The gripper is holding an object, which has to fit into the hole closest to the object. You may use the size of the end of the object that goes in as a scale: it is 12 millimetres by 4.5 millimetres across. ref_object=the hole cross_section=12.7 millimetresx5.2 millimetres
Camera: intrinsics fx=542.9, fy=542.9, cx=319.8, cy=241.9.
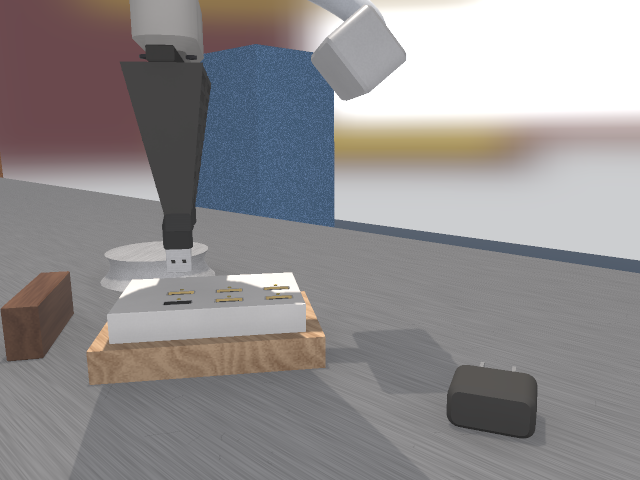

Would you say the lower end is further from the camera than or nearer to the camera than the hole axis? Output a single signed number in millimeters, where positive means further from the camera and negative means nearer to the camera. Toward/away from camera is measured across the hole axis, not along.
0.3
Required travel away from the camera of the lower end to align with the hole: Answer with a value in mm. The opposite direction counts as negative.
-0.3
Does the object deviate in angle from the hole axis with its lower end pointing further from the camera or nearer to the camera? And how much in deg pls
0 deg
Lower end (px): [179, 271]
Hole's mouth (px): [181, 293]
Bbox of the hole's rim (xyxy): [167, 290, 194, 295]
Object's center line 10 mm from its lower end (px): [178, 251]
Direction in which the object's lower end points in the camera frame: [0.01, 0.98, 0.19]
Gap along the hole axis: 11.1 mm
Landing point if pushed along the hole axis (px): [181, 292]
